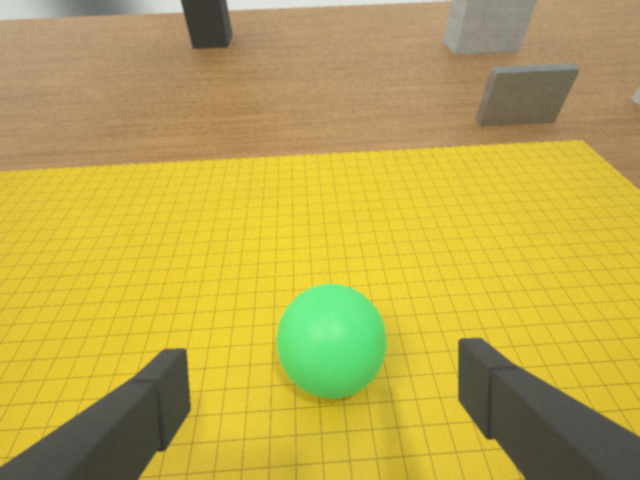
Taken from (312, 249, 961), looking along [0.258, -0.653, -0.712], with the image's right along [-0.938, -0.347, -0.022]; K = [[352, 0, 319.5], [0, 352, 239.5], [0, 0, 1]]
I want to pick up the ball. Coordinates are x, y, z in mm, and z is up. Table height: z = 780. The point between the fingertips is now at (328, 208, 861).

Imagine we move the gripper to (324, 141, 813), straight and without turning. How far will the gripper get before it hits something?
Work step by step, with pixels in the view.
Path of the gripper's tip: (323, 374) to (378, 296)
Height above the table: 81 mm to 33 mm
After 61 mm, a finger hits the ball at (282, 332).
Answer: About 61 mm
